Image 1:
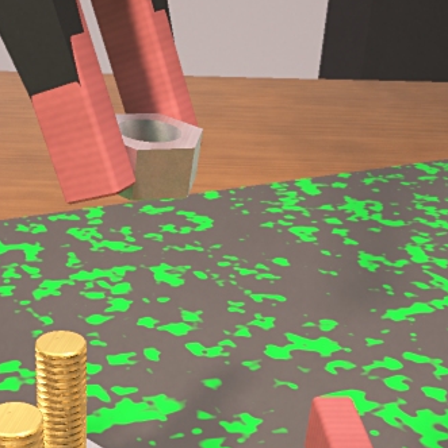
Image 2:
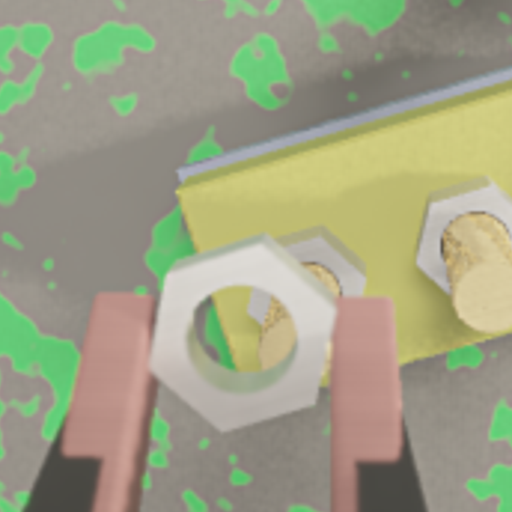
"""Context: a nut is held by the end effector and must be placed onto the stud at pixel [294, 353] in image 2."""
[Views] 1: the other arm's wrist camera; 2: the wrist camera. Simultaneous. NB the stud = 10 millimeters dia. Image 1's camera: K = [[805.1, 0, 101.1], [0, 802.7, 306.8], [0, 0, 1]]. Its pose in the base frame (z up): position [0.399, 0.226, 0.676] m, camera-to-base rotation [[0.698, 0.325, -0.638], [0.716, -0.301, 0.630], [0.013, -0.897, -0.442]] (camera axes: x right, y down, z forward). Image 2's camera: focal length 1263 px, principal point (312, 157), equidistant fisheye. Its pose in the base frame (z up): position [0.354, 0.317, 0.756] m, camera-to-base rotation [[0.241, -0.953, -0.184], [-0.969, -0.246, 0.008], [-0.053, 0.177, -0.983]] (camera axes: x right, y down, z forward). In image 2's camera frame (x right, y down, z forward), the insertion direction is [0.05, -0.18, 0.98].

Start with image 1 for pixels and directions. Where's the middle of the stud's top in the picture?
(61, 342)
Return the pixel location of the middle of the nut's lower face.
(143, 180)
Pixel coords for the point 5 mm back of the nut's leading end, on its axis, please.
(146, 151)
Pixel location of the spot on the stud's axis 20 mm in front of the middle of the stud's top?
(59, 243)
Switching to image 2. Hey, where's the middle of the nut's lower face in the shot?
(246, 321)
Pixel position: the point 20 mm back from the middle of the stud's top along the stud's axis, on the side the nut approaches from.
(282, 411)
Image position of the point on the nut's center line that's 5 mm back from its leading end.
(243, 332)
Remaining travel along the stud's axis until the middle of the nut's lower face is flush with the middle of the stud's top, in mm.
34 mm
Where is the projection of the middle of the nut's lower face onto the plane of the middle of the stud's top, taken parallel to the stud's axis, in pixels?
(274, 240)
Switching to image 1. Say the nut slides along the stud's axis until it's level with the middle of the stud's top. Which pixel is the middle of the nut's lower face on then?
(136, 358)
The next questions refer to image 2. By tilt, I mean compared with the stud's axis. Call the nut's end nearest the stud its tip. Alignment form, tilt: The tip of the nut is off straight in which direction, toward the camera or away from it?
The tip is off straight by 7° away from the camera.
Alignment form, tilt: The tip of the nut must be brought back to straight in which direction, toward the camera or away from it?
The tip must be brought back 7° toward the camera.
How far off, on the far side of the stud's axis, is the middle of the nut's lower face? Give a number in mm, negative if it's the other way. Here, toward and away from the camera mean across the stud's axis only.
-14
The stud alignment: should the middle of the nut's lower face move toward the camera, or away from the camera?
away
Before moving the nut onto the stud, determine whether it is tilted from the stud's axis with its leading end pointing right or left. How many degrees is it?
left, 1 degree
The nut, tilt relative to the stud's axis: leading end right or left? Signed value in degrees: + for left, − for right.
1
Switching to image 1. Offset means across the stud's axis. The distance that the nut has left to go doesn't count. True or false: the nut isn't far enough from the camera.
True
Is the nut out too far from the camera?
No
